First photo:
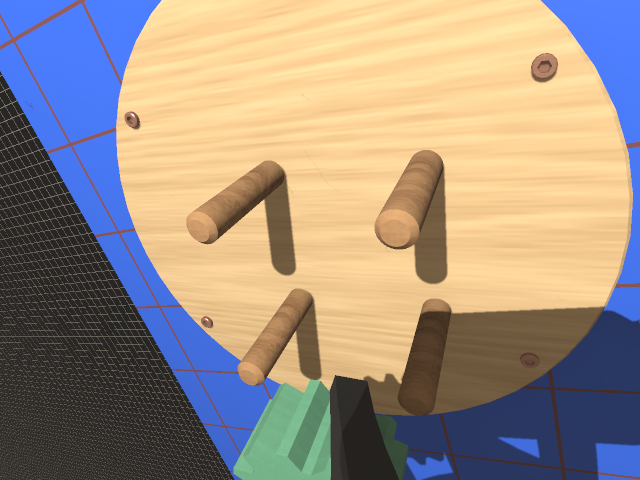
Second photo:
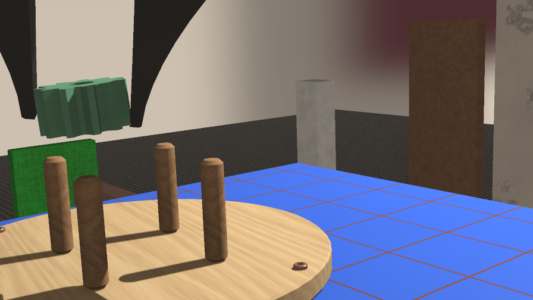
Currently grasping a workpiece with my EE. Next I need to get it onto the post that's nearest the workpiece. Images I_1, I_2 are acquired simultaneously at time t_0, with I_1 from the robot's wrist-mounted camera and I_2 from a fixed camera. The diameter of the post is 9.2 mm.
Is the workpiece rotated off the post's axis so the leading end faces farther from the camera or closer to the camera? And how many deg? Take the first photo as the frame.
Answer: 4 degrees closer

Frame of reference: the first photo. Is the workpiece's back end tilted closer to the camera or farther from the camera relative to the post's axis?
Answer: Farther
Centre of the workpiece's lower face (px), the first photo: [335, 430]
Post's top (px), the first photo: [414, 406]
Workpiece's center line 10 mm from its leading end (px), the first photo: [320, 471]
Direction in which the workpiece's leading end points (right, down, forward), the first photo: [0.35, -0.53, 0.77]
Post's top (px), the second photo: [87, 176]
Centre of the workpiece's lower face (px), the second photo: [87, 129]
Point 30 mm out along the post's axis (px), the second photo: [80, 92]
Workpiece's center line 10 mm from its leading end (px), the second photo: [83, 102]
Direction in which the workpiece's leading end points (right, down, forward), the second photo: [0.10, 0.97, 0.21]
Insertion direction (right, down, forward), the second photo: [0.04, 0.98, 0.17]
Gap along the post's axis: 14.9 mm
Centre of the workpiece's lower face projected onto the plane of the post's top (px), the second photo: [90, 168]
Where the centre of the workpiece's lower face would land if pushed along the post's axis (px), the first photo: [354, 381]
